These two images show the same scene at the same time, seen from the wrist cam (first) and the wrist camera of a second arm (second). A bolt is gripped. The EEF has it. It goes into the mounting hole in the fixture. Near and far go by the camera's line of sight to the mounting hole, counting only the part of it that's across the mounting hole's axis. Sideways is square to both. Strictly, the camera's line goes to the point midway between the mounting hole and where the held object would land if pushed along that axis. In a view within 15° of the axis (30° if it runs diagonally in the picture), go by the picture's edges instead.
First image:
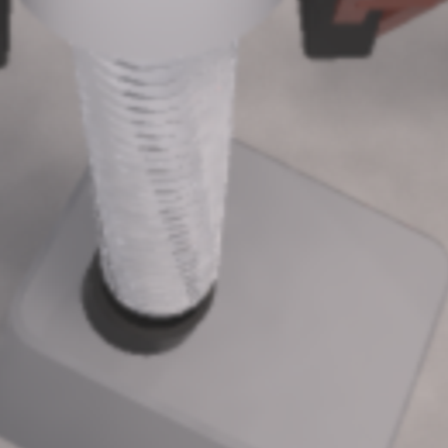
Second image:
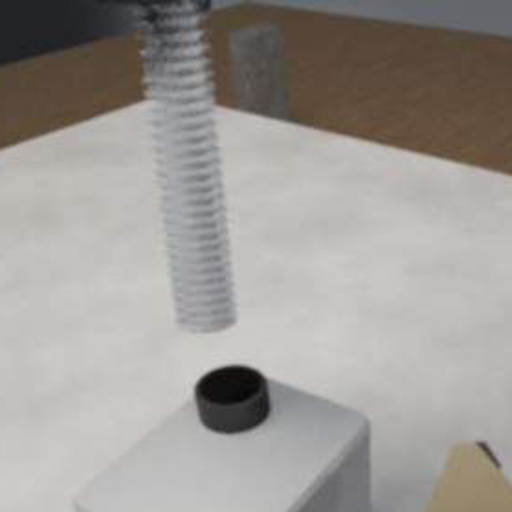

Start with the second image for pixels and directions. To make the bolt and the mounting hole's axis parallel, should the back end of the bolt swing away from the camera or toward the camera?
Toward
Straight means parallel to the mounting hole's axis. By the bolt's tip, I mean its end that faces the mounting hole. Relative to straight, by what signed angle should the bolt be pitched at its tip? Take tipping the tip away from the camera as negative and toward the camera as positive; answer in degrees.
-12°
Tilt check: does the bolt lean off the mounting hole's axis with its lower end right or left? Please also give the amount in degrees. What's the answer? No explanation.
Left, 4°
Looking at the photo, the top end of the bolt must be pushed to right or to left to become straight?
left
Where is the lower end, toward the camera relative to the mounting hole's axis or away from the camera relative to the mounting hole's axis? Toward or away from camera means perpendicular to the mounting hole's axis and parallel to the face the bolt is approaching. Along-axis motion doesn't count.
Away
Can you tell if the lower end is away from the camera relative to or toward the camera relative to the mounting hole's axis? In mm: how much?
Away, 4.2 mm
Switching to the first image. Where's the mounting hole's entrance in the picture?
(153, 278)
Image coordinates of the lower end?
(160, 263)
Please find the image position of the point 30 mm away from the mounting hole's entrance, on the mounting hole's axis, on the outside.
(203, 198)
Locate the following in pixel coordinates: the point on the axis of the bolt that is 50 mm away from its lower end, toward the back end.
(156, 85)
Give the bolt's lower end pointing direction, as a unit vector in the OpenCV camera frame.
[0.12, 0.55, 0.83]
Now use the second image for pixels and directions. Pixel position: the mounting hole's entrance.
(230, 385)
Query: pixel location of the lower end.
(206, 322)
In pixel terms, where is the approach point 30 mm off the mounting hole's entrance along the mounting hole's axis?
(212, 283)
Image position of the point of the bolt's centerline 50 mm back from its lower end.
(180, 101)
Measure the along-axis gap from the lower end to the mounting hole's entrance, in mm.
17.2 mm
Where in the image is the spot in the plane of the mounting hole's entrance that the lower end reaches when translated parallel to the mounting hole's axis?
(217, 378)
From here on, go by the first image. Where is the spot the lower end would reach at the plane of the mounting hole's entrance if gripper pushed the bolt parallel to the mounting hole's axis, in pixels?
(135, 304)
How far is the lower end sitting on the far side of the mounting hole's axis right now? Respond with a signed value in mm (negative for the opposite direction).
-5.2
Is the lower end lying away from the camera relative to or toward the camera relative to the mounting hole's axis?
Toward
